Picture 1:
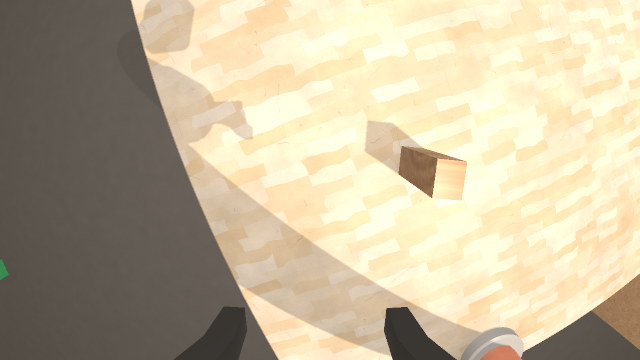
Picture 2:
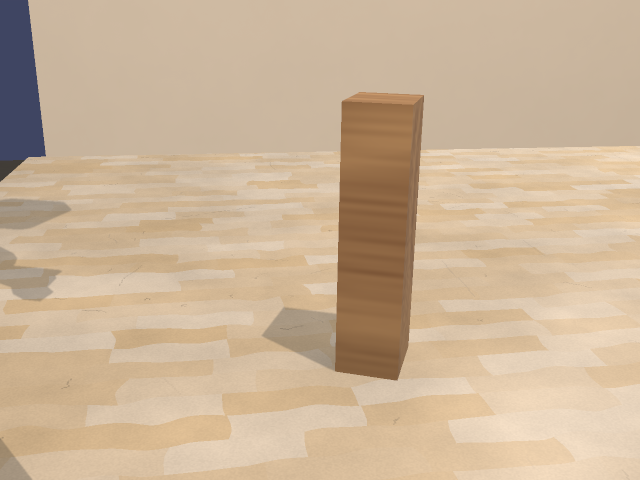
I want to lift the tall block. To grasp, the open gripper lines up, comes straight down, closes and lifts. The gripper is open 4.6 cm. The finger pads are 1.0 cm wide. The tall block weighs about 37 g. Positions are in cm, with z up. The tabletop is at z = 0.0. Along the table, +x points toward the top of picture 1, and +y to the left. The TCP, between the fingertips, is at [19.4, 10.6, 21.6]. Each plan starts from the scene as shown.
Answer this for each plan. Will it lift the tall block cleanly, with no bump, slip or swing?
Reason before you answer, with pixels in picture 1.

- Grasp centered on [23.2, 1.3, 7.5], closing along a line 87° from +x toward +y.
Open fingertips: [412, 154] and [468, 158]
Their height above the table: 7.5 cm
Way in: clear.
The fingers overlap it by 2.2 cm from their tips.
Width at the pads: 2.2 cm
Once gripped, the pads press on it head-on.
Weight: about 37 g
Center of mass: [427, 169], 1.3 cm horizontally from the middle of where it's gripped
The pads can hold that.
Answer: Yes.

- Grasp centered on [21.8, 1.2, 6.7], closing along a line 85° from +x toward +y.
Open fingertips: [408, 170] and [462, 174]
Their height above the table: 6.7 cm
Way in: clear.
The fingers overlap it by 3.1 cm from their tips.
Width at the pads: 2.2 cm
Once gripped, the pads press on it head-on.
Weight: about 37 g
Center of mass: [427, 169], 0.0 cm horizontally from the middle of where it's gripped
The pads can hold that.
Answer: Yes.

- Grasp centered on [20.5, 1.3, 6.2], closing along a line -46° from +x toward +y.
Open fingertips: [411, 207] and [452, 167]
Their height above the table: 6.2 cm
Way in: clear.
The fingers overlap it by 3.5 cm from their tips.
They meet a corner or a slope.
That's too steep for friction to hold.
Answer: No.

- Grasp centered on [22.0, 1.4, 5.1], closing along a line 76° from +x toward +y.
Open fingertips: [402, 160] and [452, 174]
Their height above the table: 5.1 cm
Way in: clear.
The fingers overlap it by 4.7 cm from their tips.
Width at the pads: 2.4 cm
Once gripped, the pads press on it about 10° from head-on.
Weight: about 37 g
Center of mass: [427, 169], 0.1 cm horizontally from the middle of where it's gripped
The pads can hold that.
Answer: Yes.

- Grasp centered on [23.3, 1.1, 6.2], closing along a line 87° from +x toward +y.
Open fingertips: [409, 151] and [463, 155]
Their height above the table: 6.2 cm
Way in: clear.
The fingers overlap it by 3.5 cm from their tips.
Width at the pads: 2.2 cm
Once gripped, the pads press on it head-on.
Weight: about 37 g
Center of mass: [427, 169], 1.3 cm horizontally from the middle of where it's gripped
The pads can hold that.
Answer: Yes.

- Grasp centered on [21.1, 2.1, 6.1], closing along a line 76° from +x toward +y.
Open fingertips: [396, 173] and [448, 186]
Their height above the table: 6.1 cm
Way in: clear.
The fingers overlap it by 3.6 cm from their tips.
Width at the pads: 2.4 cm
Once gripped, the pads press on it head-on.
Weight: about 37 g
Center of mass: [427, 169], 1.0 cm horizontally from the middle of where it's gripped
The pads can hold that.
Answer: Yes.

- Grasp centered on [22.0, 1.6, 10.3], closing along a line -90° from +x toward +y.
Open fingertips: [419, 179] and [480, 179]
Their height above the table: 10.3 cm
Way in: clear.
Between the pads: nothing. They close 0.6 cm short of it.
Answer: No.

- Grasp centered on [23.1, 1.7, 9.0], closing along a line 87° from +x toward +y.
Open fingertips: [412, 157] and [472, 161]
Their height above the table: 9.0 cm
Way in: clear.
The fingers overlap it by 0.7 cm from their tips.
Width at the pads: 2.2 cm
Once gripped, the pads press on it head-on.
Weight: about 37 g
Center of mass: [427, 169], 1.2 cm horizontally from the middle of where it's gripped
The pads can hold that.
Answer: Yes.
